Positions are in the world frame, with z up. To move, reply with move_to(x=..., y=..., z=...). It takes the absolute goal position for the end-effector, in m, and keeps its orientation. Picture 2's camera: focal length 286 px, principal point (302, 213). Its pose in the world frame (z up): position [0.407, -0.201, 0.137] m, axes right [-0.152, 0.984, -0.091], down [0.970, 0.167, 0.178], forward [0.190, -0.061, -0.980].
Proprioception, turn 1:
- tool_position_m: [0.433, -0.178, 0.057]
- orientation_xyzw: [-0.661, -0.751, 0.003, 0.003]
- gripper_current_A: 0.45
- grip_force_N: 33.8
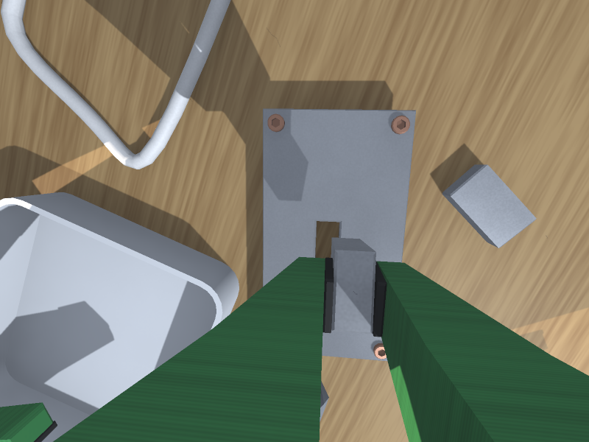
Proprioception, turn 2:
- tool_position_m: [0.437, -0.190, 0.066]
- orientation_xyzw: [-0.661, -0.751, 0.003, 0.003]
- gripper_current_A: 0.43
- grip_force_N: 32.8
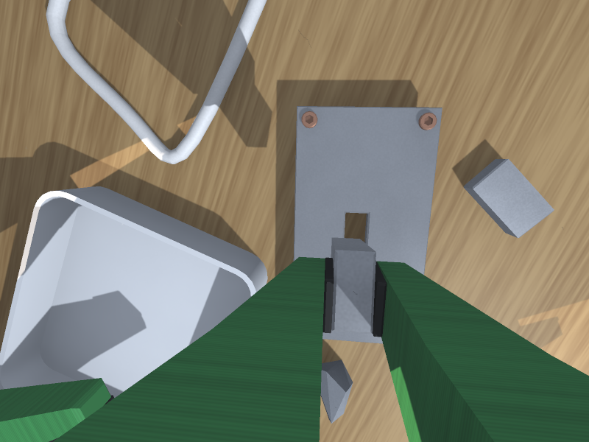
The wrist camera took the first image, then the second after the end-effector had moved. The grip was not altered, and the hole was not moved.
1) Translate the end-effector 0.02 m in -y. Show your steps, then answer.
Now at [0.437, -0.190, 0.066]
Move by [0.000, -0.020, 0.000]
x: 0.437 + 0.000 = 0.437
y: -0.190 - 0.020 = -0.210
z: 0.066 + 0.000 = 0.066
So: move_to(x=0.437, y=-0.210, z=0.066)

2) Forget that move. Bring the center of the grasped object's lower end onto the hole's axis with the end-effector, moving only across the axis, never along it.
move_to(x=0.434, y=-0.184, z=0.066)
